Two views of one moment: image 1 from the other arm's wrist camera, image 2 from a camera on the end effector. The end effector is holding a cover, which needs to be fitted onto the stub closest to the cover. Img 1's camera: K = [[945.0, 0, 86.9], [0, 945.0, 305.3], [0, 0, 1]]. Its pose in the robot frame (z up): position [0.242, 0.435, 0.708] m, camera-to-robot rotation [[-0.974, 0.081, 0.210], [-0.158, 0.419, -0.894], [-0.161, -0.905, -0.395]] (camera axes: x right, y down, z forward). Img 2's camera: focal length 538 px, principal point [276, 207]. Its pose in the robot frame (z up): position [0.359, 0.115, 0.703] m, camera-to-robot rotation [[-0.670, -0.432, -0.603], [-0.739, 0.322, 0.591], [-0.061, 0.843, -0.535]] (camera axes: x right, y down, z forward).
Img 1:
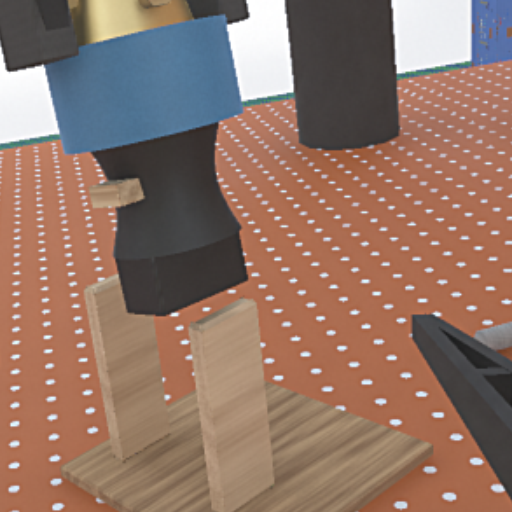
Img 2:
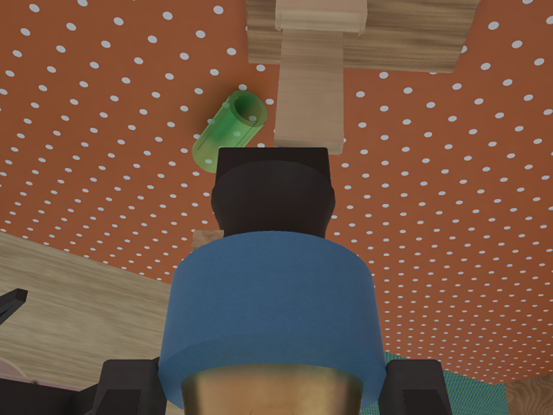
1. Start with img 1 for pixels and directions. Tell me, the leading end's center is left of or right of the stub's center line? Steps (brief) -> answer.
Leading end at [188, 296], stub at [222, 311]
Gap along the axis ≈ 7.9 mm
Pushed straight on, it lands at [192, 323]
Its miss has a component of 31.5 px left
Scale that way ≈ 3.73 px/mm
Offset = 31.5 / 3.73 = 8.4 mm
So: Left

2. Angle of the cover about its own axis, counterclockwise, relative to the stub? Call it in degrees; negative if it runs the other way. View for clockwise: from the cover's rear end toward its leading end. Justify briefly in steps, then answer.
Across its leading end, its midline runs from [144, 315] to [229, 279]
Matched to the stub, that would run from [143, 315] to [230, 279]
So it's rolled about 1° counterclockwise
So: +1

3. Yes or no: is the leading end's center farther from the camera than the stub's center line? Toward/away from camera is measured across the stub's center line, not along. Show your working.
Img 1: leading end at [188, 296], stub at [222, 311]
Img 2: leading end at [273, 166], stub at [308, 150]
Let g be the gap along the axis, d the offset away from img 1's camera, and s the offset to the right in img 1
s ≈ -8.4 mm
In img 1 it looks 4.7 mm out along the axis: 0.91 g + 0.42 d + 0.01 s = 4.7
In img 2 it looks 5.2 mm out along the axis: 0.78 g - 0.45 d + 0.43 s = 5.2
Solving: g = 7.9 mm, d = -5.8 mm
So: No

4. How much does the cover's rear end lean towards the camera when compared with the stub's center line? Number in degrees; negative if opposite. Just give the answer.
-10

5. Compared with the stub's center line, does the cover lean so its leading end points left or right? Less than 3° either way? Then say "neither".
Right

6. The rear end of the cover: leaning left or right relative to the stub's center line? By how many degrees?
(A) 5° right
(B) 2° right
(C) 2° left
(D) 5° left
D
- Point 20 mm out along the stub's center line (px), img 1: [214, 242]
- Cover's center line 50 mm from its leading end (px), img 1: [148, 108]
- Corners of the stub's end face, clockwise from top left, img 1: [188, 322], [241, 295], [255, 299], [201, 327]
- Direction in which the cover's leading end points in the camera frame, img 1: [0.23, 0.95, 0.21]
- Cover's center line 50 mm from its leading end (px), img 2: [272, 313]
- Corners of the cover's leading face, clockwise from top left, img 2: [218, 146], [328, 146], [324, 185], [222, 185]
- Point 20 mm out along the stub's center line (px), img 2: [306, 205]
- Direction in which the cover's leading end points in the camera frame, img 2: [0.00, -0.73, 0.68]
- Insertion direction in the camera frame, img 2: [0.06, -0.84, 0.54]
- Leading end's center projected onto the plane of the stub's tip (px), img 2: [275, 145]
